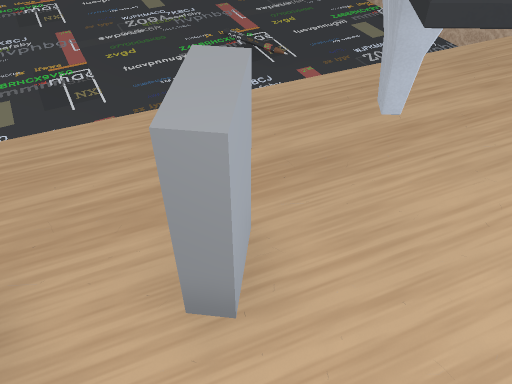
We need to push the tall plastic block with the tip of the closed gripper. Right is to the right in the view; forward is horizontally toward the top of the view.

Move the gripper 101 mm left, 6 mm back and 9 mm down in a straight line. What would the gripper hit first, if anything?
The tall plastic block
